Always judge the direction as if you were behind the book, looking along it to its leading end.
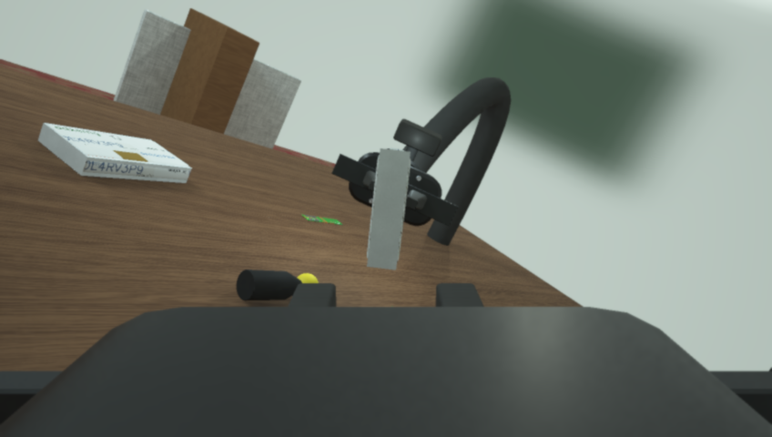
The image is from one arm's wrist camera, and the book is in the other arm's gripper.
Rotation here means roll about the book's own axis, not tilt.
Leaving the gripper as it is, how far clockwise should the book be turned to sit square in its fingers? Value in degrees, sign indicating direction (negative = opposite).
-17.3

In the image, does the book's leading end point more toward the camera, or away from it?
Toward

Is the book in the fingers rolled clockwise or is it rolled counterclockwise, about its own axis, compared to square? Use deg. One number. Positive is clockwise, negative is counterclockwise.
17.3
